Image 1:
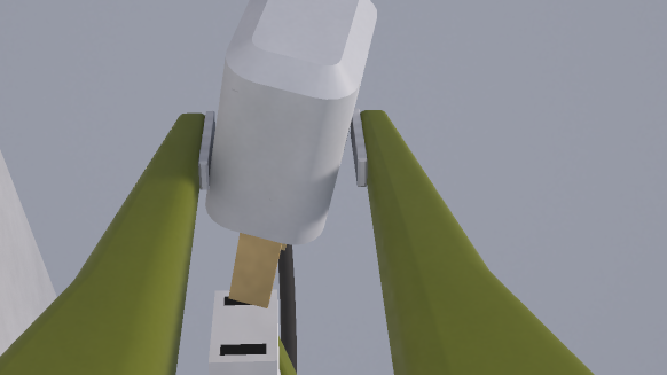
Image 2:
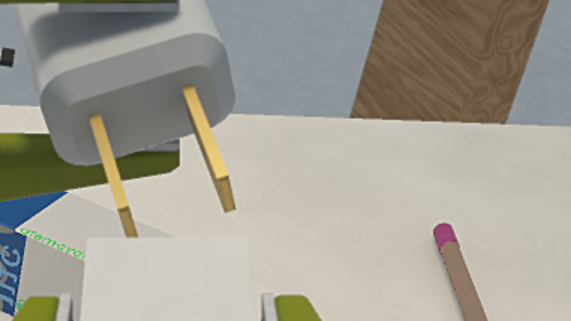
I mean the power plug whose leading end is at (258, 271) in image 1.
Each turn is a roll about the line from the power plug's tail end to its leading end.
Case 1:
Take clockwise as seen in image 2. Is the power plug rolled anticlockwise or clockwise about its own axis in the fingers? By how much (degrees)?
anticlockwise, 13°
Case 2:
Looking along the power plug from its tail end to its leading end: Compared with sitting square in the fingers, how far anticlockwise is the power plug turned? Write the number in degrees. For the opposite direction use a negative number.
-13
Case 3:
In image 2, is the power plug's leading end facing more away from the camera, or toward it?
toward
